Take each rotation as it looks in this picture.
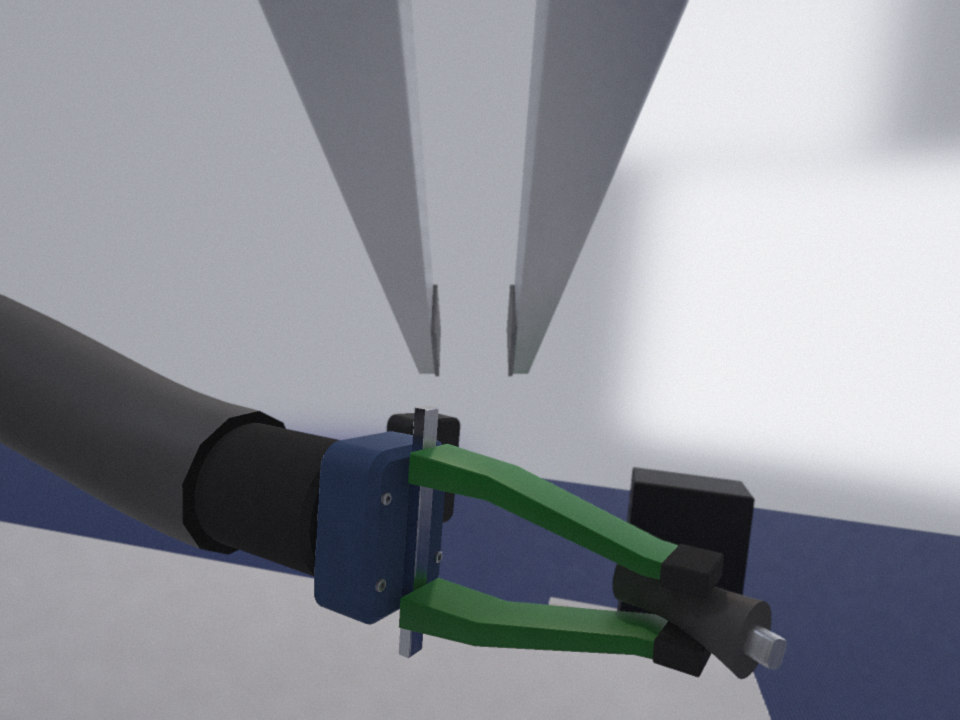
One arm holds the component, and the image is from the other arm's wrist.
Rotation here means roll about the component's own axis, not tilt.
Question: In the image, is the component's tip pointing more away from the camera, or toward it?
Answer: toward
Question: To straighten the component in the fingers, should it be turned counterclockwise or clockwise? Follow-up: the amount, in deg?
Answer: counterclockwise, 17.2°
